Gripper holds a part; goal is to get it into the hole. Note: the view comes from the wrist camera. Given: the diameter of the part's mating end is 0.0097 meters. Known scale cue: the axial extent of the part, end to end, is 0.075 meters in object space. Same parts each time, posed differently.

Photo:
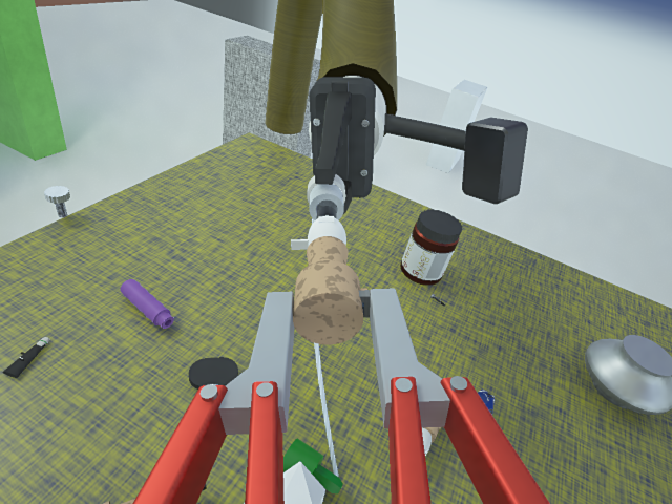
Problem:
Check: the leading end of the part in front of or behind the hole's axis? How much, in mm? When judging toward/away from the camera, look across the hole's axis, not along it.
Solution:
0.0 mm

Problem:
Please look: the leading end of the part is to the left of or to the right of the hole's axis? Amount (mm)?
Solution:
0.0 mm

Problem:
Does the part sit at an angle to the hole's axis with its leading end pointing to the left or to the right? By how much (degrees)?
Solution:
0°

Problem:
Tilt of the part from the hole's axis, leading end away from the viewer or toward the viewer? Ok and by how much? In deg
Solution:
0°

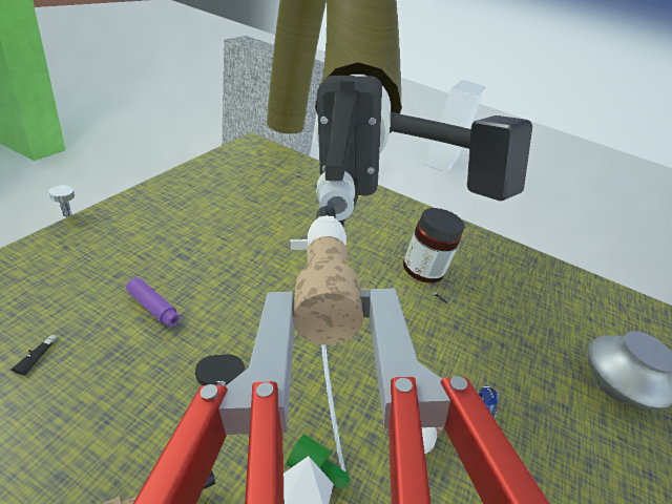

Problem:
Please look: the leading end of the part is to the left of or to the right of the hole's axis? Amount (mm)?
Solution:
5.5 mm left

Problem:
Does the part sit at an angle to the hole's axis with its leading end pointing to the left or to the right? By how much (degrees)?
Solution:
0°

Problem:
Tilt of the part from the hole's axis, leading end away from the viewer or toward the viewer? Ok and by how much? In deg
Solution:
0°

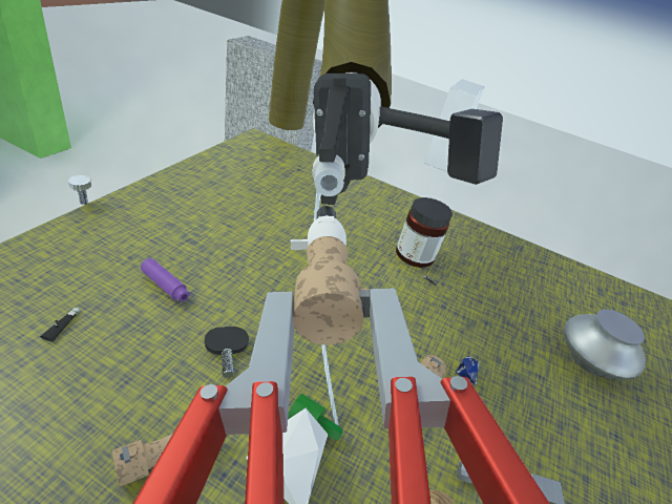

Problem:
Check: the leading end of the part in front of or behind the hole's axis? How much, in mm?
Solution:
7.8 mm in front

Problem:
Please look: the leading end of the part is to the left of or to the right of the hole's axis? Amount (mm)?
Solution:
2.0 mm left

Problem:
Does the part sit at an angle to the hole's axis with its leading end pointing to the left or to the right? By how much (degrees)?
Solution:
0°

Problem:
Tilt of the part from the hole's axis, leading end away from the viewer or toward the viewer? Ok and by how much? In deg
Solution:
0°

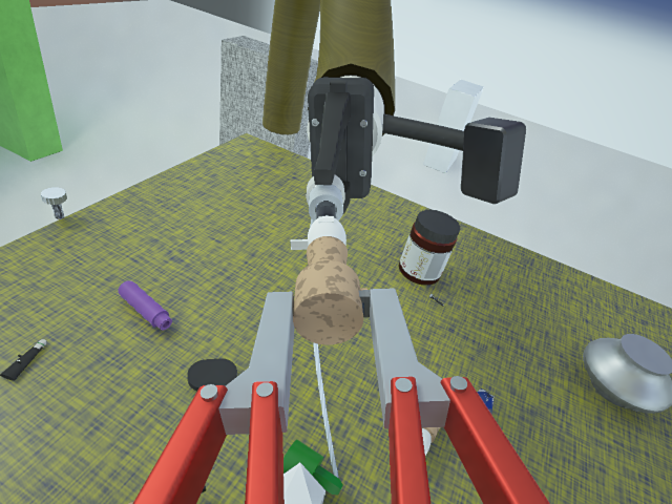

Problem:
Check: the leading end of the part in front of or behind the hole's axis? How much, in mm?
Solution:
0.1 mm in front

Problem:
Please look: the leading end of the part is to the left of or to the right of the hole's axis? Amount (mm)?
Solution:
0.0 mm

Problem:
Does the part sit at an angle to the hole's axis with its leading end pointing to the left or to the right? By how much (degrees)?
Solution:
0°

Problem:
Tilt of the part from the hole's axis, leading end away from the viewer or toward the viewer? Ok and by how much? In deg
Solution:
0°

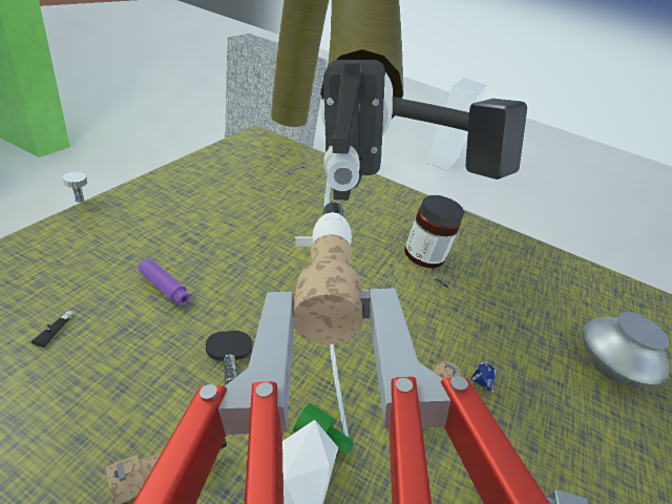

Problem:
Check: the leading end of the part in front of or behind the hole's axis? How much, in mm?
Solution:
2.7 mm behind

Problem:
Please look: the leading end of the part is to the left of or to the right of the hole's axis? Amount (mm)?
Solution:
6.2 mm left

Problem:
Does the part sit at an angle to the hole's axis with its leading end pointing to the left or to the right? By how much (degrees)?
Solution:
3° right

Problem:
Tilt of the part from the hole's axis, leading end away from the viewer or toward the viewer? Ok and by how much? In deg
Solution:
2° toward

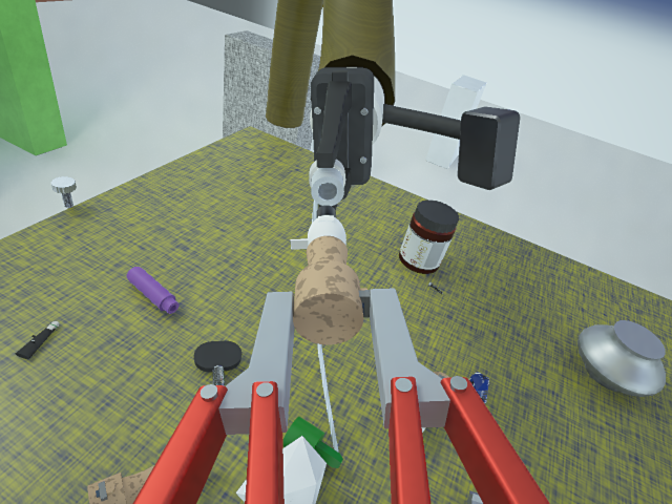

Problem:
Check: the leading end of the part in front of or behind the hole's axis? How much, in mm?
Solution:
1.0 mm behind

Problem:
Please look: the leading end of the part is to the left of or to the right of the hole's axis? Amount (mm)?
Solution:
1.0 mm left

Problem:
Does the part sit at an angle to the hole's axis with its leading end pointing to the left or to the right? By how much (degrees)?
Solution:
0°

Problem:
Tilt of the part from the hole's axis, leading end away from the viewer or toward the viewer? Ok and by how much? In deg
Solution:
0°

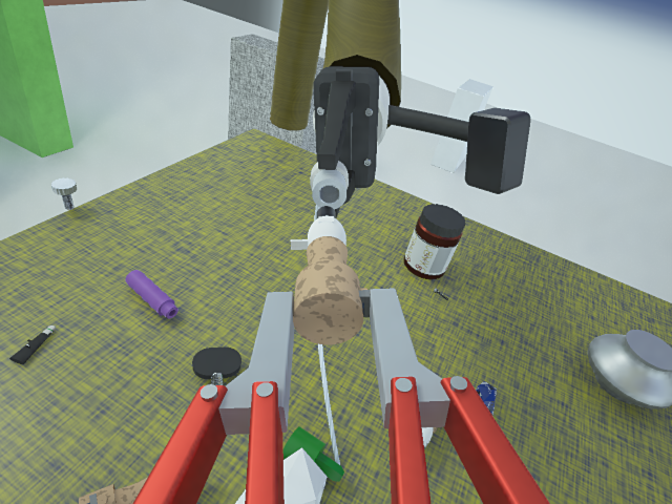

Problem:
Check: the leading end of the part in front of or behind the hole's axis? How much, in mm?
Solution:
5.0 mm behind

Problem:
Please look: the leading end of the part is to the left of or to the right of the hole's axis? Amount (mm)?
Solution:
1.6 mm left

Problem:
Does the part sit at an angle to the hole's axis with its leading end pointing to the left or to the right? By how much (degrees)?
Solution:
1° left

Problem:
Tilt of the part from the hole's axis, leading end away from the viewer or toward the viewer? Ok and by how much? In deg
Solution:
0°

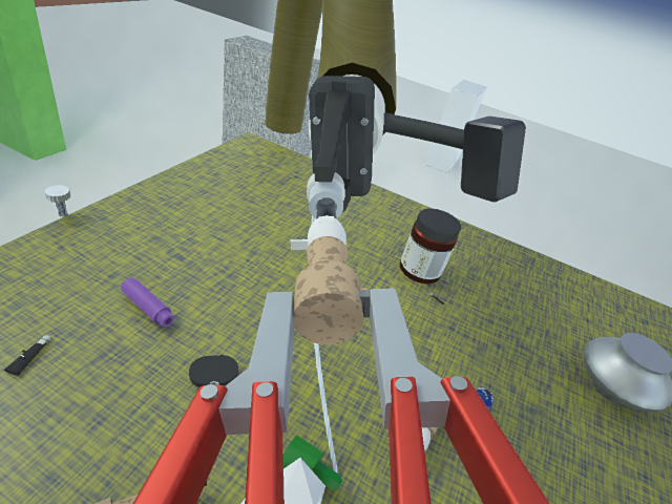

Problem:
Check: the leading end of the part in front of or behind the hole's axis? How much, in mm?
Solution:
0.0 mm

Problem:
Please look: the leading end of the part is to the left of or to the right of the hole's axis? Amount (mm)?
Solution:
0.0 mm

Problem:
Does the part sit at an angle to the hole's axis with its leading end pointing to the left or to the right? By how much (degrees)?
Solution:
0°

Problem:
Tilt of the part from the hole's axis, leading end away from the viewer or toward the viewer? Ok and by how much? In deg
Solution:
0°
